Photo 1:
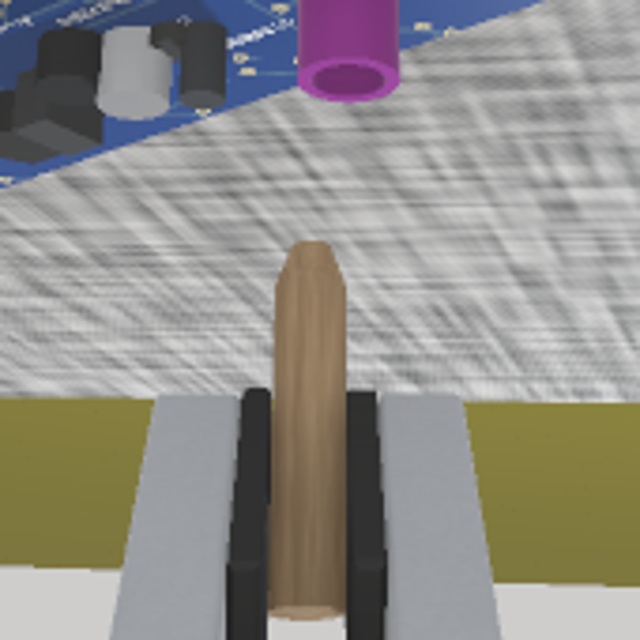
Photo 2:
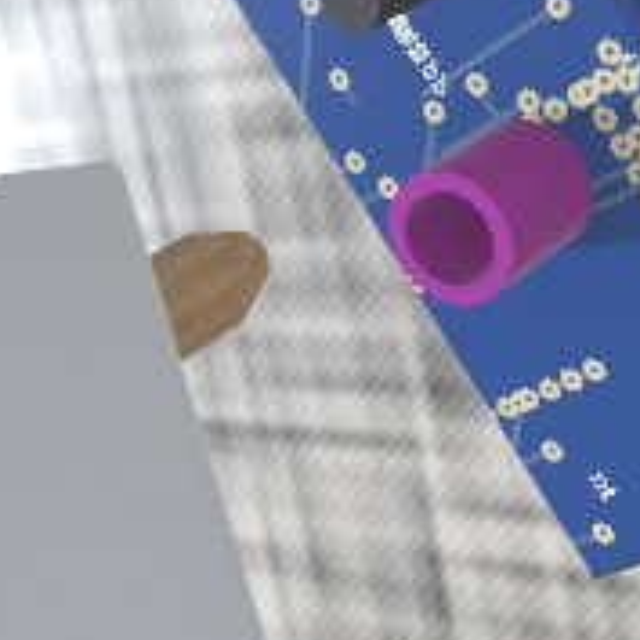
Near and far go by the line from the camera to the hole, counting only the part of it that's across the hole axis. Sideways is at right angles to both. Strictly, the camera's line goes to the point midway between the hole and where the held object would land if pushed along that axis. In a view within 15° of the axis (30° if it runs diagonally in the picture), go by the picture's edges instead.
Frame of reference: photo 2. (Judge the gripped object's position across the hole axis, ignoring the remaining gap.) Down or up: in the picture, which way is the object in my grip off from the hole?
up

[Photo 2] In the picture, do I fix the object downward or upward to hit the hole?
Fix it downward in the picture.

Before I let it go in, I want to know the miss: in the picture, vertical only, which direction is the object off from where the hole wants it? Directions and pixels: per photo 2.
Up

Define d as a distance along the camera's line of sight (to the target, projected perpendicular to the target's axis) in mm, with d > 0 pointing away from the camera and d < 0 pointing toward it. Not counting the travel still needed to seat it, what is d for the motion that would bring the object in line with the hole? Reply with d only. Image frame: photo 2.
-2

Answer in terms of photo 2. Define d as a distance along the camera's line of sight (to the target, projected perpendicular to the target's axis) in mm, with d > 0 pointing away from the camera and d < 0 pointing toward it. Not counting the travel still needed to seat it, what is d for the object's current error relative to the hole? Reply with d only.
2

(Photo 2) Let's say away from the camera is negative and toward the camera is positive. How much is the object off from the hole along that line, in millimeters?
-2 mm
